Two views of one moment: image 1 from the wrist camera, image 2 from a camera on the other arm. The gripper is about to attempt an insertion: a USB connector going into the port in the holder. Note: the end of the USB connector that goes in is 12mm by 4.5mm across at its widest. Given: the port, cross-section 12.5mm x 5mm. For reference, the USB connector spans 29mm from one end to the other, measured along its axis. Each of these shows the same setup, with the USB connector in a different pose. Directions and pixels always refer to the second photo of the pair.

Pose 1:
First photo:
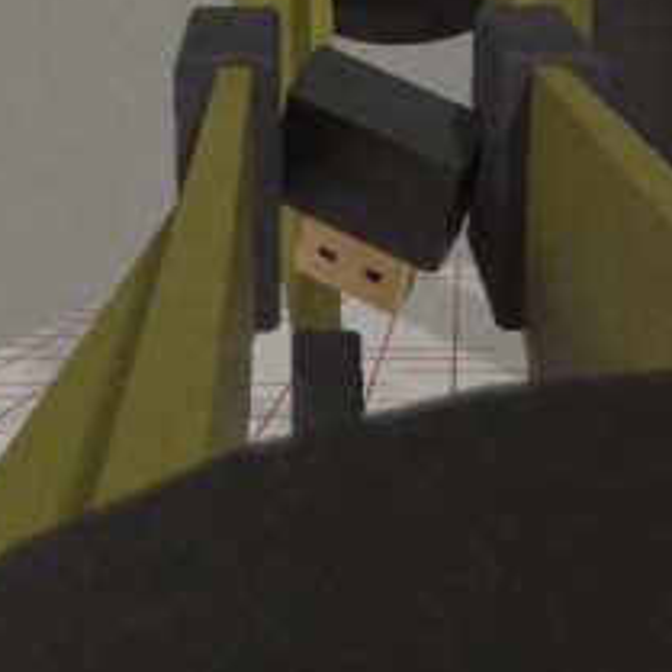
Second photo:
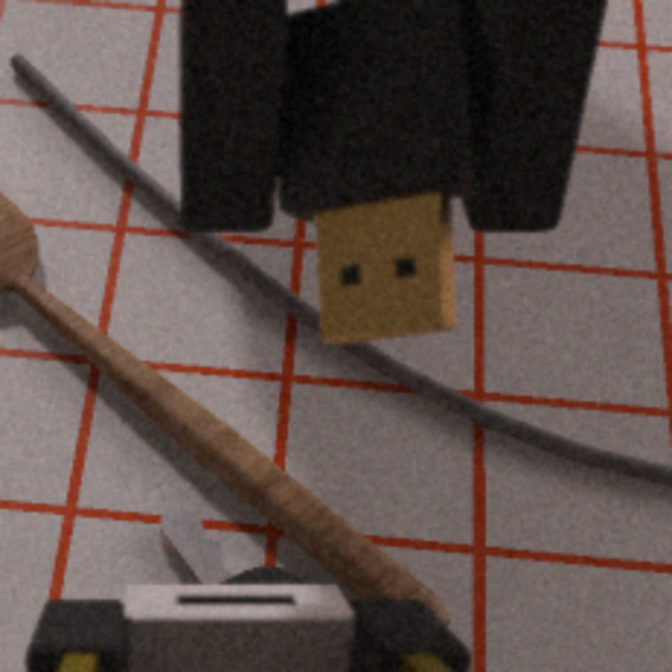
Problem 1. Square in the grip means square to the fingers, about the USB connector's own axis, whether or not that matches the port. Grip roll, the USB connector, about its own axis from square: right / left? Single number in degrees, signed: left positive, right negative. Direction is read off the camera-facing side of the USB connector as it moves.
27.9
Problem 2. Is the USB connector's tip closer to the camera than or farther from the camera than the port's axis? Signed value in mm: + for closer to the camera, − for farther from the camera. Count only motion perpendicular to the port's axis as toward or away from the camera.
4.4
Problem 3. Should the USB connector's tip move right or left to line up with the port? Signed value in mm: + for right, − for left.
-14.2
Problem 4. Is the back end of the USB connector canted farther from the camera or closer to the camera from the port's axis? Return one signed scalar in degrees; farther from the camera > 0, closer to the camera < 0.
8.2
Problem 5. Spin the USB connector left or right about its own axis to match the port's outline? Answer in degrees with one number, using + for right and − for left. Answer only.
27.5

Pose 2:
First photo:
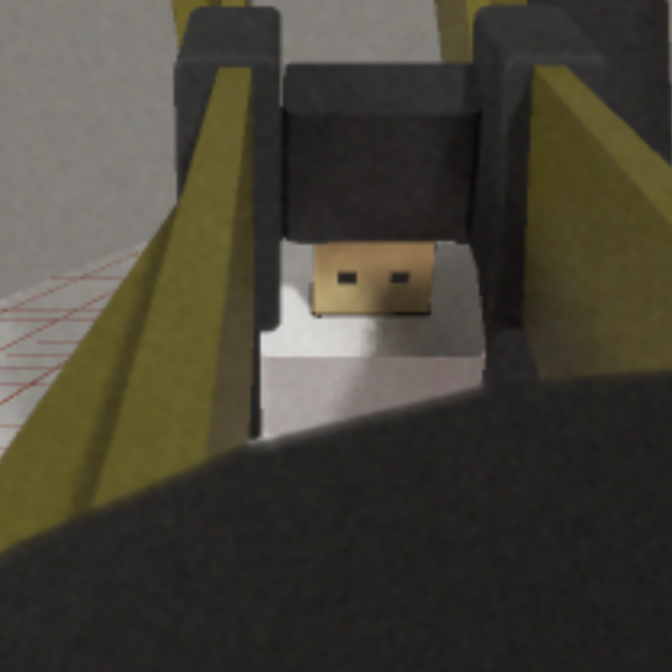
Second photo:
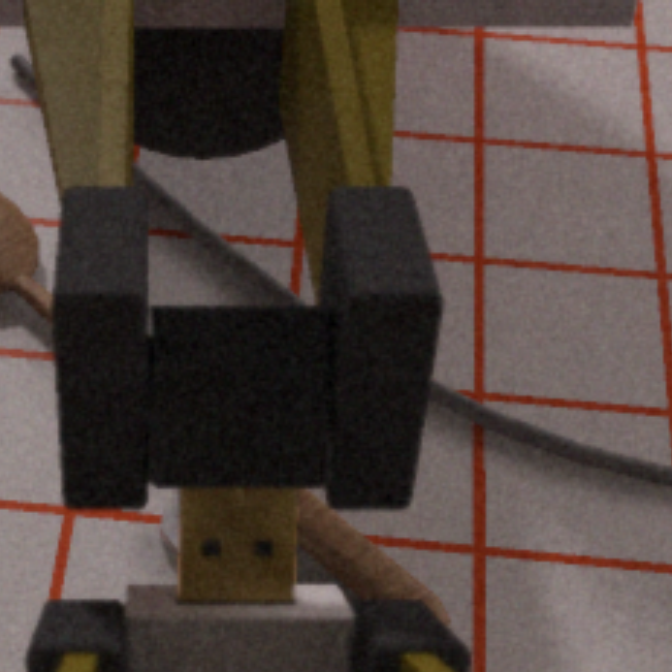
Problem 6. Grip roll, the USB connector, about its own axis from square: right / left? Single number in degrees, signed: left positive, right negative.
0.0
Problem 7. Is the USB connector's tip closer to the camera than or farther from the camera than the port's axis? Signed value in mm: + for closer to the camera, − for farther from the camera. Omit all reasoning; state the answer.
0.0
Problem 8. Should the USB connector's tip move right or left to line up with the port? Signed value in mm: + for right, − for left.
0.0
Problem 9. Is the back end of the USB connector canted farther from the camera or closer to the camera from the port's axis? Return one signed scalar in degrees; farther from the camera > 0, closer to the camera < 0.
0.0
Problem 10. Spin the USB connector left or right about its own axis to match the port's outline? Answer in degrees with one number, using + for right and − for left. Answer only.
0.0

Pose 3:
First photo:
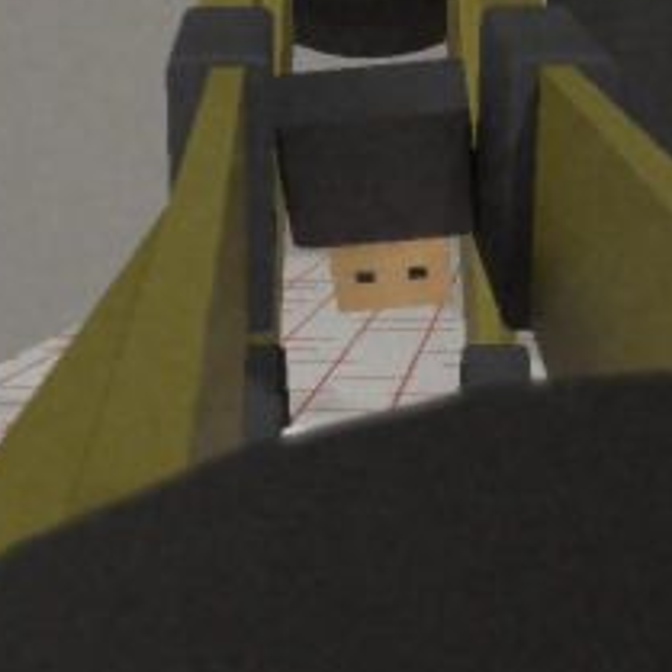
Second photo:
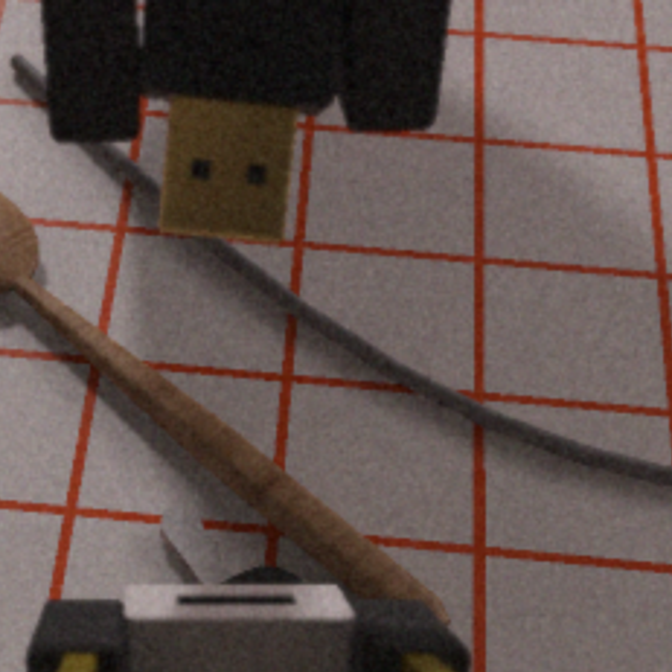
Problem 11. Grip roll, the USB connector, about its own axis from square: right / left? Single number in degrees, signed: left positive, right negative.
-0.1
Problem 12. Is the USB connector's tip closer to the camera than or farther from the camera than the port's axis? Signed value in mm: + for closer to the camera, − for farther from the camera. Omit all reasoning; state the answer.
-0.6
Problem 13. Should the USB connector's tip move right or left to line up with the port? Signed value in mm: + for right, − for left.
2.1
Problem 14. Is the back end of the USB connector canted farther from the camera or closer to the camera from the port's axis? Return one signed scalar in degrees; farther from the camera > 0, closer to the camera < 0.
1.7
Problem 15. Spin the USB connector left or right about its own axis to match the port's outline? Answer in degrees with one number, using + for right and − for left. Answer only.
-2.0
